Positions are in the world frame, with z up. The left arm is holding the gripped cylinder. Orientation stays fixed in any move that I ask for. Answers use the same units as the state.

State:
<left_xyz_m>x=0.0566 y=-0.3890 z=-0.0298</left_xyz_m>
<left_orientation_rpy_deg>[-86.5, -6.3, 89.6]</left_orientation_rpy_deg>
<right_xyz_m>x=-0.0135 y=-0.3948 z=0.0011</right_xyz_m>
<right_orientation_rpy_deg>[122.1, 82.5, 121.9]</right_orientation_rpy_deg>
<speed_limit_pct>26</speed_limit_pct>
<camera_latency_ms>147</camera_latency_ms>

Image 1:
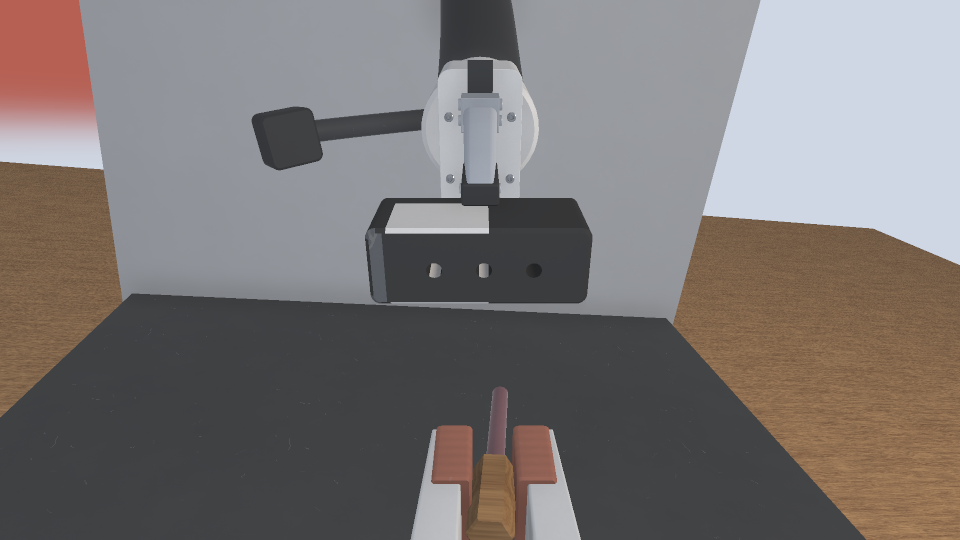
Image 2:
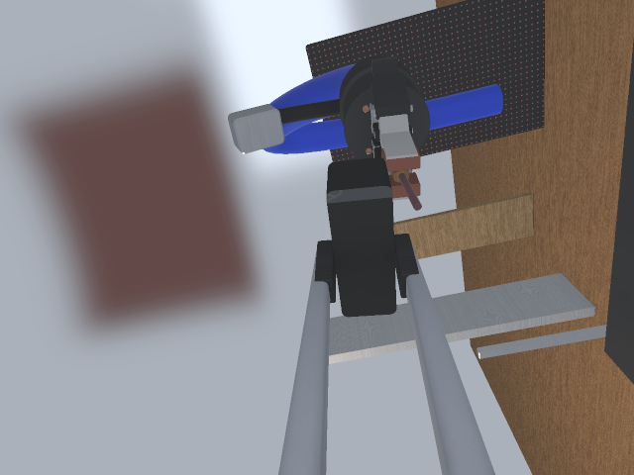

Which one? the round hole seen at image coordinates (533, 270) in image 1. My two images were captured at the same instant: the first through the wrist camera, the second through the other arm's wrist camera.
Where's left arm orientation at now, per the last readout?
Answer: [-86.5, -6.3, 89.6]

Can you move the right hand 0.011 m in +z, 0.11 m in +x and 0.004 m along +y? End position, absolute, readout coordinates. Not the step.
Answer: x=0.0965 y=-0.3908 z=0.0121
